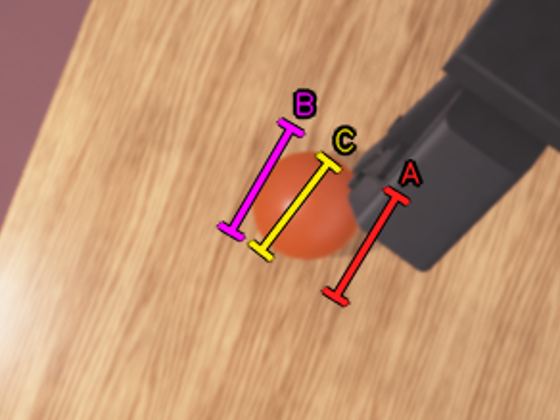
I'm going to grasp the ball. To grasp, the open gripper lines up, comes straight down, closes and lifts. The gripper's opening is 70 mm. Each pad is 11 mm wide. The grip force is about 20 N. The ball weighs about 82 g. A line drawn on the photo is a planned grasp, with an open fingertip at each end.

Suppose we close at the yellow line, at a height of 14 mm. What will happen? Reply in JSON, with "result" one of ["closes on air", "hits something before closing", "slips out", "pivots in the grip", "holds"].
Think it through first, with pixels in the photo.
Open fingertips: (261, 250) and (328, 162)
Way in: clear.
The fingers overlap it by 50 mm from their tips.
Width at the pads: 64 mm
Once gripped, the pads press on it head-on.
Weight: about 82 g
Center of mass: (306, 205), 4 mm horizontally from the middle of where it's gripped
The pads can hold that.
Answer: {"result": "holds"}
